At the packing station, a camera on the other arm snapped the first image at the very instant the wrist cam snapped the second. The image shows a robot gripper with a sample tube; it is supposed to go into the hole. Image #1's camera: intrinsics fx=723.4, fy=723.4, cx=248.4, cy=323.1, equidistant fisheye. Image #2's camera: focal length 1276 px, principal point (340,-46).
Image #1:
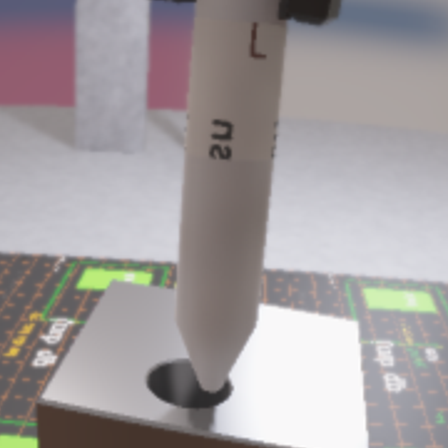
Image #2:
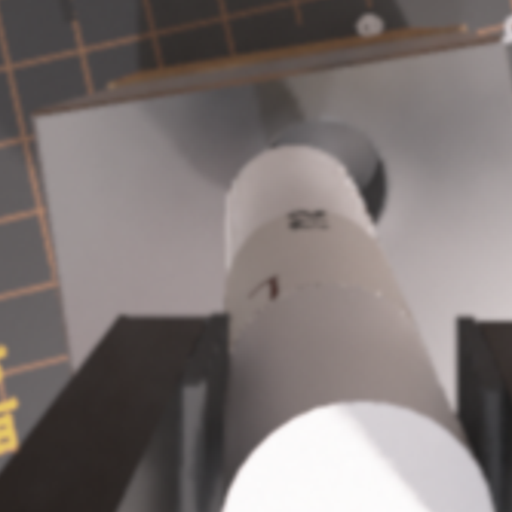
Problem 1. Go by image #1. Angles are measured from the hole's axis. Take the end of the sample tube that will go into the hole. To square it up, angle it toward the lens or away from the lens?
Away from the lens
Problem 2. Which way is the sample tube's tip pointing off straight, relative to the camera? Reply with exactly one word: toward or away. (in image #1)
toward
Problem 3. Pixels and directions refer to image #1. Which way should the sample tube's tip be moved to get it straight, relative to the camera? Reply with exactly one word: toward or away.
away
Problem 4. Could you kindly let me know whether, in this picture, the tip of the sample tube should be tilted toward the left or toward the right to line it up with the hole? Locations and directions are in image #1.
The tip should be tilted toward the left.
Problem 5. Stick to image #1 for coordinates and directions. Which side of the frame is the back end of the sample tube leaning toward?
Left
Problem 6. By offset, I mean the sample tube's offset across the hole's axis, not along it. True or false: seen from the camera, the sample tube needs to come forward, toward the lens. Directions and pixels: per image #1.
False
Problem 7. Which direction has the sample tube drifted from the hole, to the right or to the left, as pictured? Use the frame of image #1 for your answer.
It has drifted to the right.
